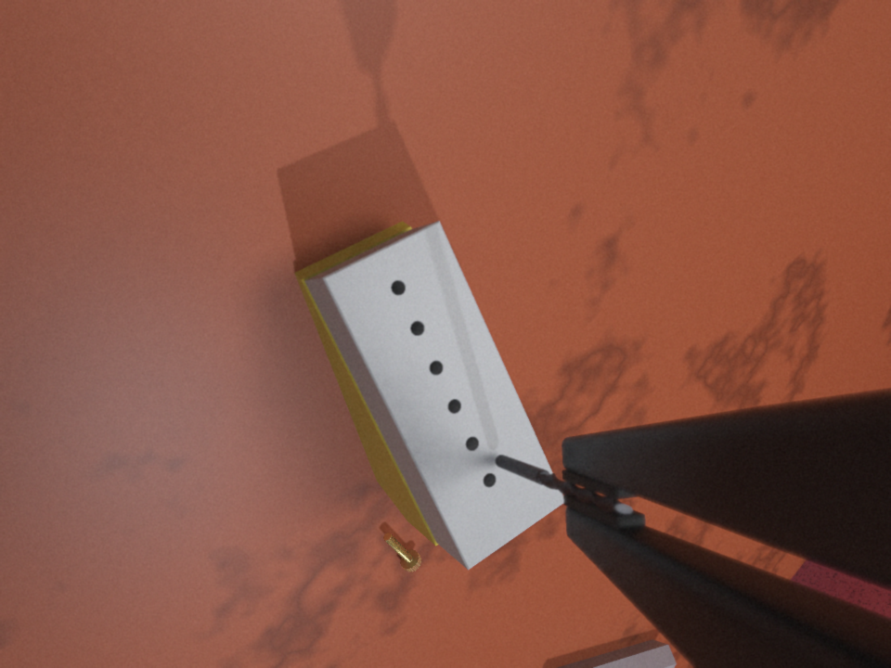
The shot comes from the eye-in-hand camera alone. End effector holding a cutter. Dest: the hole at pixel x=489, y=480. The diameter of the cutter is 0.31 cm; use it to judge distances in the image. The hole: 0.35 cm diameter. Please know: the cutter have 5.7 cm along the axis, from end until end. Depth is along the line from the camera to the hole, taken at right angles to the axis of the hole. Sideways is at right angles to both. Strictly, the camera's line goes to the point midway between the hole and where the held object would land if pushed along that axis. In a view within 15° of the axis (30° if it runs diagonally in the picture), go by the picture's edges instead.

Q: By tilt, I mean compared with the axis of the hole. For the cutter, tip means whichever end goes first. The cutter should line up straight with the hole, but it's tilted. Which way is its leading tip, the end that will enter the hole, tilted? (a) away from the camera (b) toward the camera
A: a

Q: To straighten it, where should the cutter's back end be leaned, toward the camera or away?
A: It should be leaned away from the camera.

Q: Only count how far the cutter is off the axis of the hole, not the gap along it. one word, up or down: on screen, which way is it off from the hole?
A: up

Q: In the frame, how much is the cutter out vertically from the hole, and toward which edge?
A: 5.3 mm, toward the top edge
